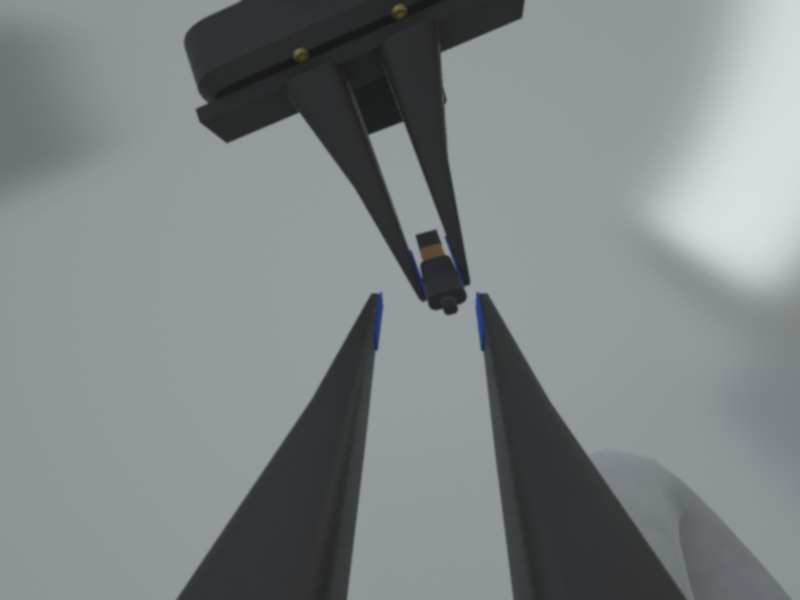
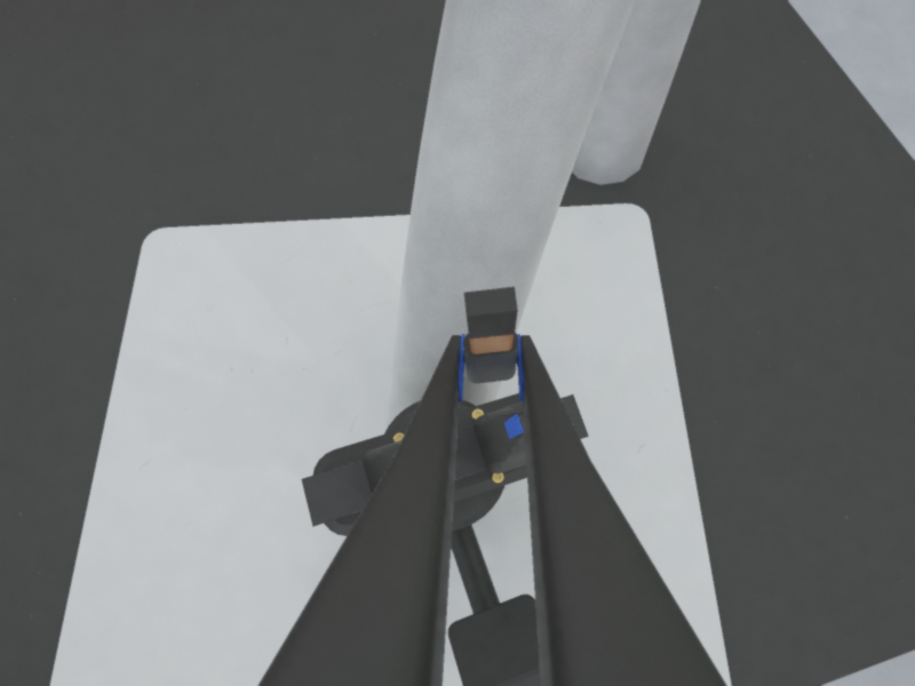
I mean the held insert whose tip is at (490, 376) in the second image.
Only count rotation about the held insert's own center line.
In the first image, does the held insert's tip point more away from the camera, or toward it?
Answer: Toward

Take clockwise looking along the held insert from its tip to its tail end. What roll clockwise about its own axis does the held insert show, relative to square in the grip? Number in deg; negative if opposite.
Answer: 6

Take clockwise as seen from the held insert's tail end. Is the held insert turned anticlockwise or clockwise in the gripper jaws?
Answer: Anticlockwise
